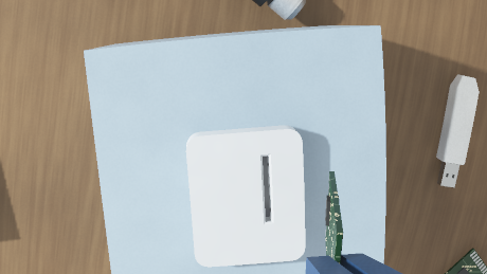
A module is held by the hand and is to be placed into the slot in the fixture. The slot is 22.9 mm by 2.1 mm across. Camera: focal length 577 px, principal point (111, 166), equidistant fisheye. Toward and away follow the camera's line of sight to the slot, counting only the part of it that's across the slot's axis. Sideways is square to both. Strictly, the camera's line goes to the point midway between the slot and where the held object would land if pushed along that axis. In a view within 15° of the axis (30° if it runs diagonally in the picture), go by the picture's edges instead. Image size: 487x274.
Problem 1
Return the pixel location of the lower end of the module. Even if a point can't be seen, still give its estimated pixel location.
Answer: (329, 205)

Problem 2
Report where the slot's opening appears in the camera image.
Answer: (267, 189)

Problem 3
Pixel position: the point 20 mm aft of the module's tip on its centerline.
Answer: (332, 230)

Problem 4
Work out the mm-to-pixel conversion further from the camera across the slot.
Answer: 2.9

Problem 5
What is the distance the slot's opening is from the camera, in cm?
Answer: 19.4 cm

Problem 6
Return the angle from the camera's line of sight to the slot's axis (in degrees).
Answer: 17

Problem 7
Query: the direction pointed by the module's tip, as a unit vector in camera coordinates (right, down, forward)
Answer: [0.31, -0.30, 0.90]

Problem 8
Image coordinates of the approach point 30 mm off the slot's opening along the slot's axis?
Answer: (278, 219)

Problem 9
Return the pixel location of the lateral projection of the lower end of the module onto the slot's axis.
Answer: (271, 201)

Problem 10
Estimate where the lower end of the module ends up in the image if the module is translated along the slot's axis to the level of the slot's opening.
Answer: (322, 193)

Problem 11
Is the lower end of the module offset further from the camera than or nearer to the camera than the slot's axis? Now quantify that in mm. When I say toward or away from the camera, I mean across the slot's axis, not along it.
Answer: 10.6 mm further

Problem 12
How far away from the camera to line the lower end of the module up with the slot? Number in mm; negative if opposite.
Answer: -10.6

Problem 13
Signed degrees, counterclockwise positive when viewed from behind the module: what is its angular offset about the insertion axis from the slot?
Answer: -4

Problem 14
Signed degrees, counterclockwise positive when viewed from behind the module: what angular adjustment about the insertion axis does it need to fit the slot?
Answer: +4

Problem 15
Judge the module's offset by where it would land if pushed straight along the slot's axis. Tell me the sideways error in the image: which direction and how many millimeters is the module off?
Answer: Right, 15.6 mm

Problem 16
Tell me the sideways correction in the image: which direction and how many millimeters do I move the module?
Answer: Left, 15.6 mm
